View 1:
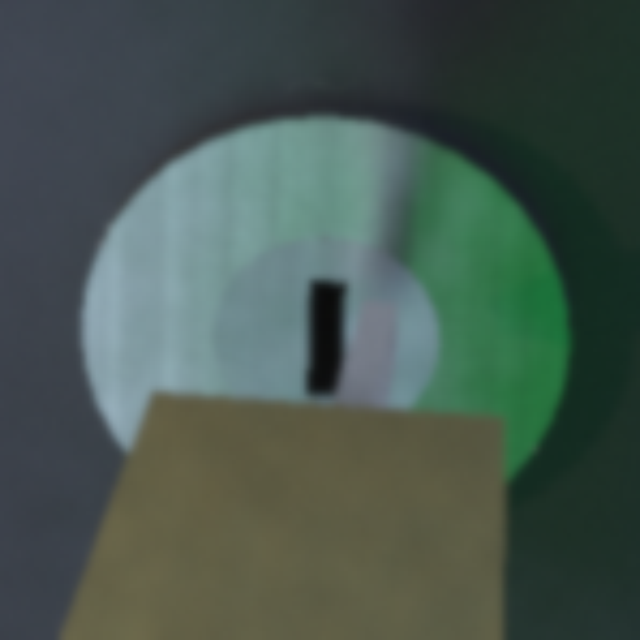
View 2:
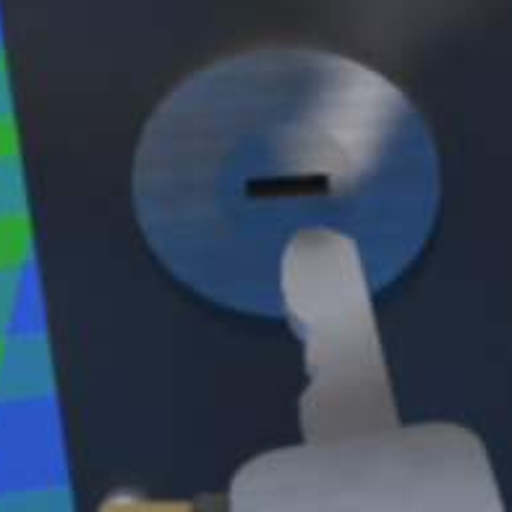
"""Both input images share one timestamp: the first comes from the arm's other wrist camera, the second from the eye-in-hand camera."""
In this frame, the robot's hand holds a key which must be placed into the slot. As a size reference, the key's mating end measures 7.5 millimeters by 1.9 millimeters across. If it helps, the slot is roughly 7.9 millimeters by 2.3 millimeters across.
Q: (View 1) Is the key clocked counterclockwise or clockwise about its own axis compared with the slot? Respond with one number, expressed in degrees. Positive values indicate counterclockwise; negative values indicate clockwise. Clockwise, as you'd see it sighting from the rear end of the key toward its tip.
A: -2
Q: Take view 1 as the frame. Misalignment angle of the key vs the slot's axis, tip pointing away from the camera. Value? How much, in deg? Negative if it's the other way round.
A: 11
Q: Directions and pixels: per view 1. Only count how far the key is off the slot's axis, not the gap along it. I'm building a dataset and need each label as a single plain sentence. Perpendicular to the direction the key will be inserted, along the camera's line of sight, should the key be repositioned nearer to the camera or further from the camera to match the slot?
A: It should be repositioned further from the camera.
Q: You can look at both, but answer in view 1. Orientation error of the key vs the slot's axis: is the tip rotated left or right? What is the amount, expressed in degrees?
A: right, 3°
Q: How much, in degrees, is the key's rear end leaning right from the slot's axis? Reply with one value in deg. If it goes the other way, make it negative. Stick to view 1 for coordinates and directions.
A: -3
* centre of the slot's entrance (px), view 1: (326, 338)
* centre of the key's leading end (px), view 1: (380, 344)
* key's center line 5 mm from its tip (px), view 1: (370, 380)
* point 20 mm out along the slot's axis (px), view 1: (283, 560)
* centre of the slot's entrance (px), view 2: (287, 185)
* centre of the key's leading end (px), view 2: (310, 237)
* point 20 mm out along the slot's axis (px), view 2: (265, 319)
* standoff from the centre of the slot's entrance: 3.6 mm
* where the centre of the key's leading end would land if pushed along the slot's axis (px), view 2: (312, 216)
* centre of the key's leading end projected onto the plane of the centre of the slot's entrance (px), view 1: (385, 309)
